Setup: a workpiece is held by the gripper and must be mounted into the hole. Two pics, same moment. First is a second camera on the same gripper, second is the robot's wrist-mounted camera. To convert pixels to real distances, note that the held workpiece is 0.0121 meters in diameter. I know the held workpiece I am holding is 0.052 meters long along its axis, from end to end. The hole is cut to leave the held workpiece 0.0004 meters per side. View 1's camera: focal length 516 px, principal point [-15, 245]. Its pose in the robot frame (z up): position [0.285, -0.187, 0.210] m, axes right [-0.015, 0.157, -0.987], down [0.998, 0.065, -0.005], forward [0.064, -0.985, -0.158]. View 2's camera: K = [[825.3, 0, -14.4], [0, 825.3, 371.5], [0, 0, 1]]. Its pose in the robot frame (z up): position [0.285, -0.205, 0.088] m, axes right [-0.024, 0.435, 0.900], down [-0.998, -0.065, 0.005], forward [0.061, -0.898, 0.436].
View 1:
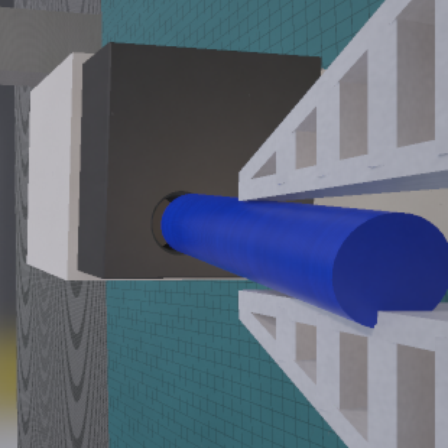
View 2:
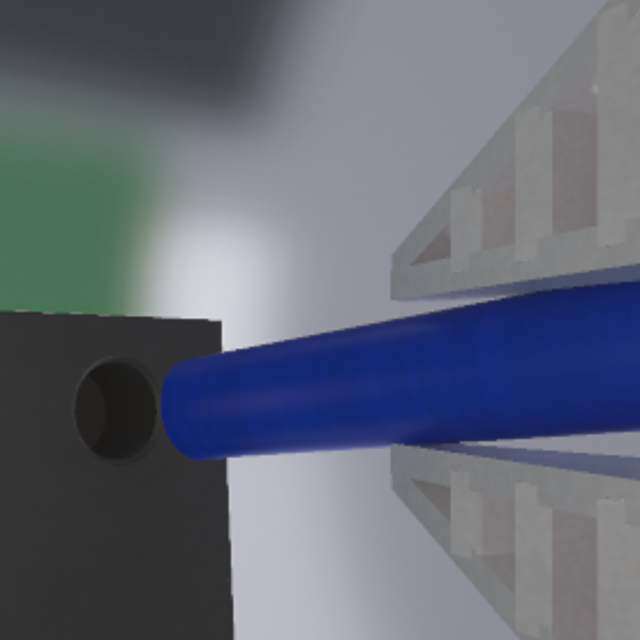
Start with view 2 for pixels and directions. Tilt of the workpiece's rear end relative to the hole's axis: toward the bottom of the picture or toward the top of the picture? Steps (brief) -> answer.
Tip at [195, 408]
30 mm back along its center line: [454, 375]
If it were straight, that would be at [424, 400]
The difference has a component of 23.6 px toward the top of the picture
At about 11.31 px/mm, that's 23.6 / 11.31 = 2.1 mm
Its rear end leans asin(2.1 / 30) = 4° that way, so its tip points toward the bottom of the picture
=> Up
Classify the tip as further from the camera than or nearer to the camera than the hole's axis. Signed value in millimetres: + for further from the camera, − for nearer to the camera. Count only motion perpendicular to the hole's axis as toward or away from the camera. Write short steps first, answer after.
View 2: tip at [195, 408], hole at [120, 410]
View 1: tip at [191, 223], hole at [181, 223]
Let g be the gap along the axis, d the offset away from view 2's camera, and s the offset downward in view 2
s ≈ 0.1 mm
In view 2 it looks 8.9 mm out along the axis: 0.57 g + 0.82 d = 8.9
In view 1 it looks 1.9 mm out along the axis: 0.5 g - 0.87 d - 0.04 s = 1.9
Solving: g = 10.3 mm, d = 3.7 mm
=> 3.7
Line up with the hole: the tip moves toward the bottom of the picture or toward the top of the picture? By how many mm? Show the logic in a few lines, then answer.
Tip at [195, 408], hole at [120, 410]
Gap along the axis ≈ 10.3 mm
Pushed straight in, it lands at [143, 410]
Its miss has a component of 1.1 px toward the bottom of the picture
Scale that way ≈ 7.72 px/mm
Offset = 1.1 / 7.72 = 0.1 mm
=> Up, 0.1 mm
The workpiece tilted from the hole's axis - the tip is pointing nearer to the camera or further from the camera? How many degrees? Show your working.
Tip at [195, 408]
30 mm back along its center line: [454, 375]
If it were straight, that would be at [424, 400]
The difference has a component of 36.4 px further from the camera
At about 7.45 px/mm, that's 36.4 / 7.45 = 4.9 mm
Its rear end leans asin(4.9 / 30) = 9° that way, so its tip points nearer to the camera
=> Nearer, 9°
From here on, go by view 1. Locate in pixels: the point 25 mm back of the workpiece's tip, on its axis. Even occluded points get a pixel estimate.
[254, 239]
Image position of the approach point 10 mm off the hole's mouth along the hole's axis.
[207, 224]
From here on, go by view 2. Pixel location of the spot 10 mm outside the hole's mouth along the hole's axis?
[169, 408]
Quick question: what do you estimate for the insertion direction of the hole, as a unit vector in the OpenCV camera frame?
[-0.44, 0.07, 0.90]
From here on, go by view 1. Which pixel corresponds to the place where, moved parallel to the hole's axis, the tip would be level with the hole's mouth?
[165, 222]
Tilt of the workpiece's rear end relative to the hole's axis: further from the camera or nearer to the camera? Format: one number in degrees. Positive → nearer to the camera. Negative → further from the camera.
9
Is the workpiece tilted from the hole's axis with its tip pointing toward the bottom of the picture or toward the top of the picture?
Up
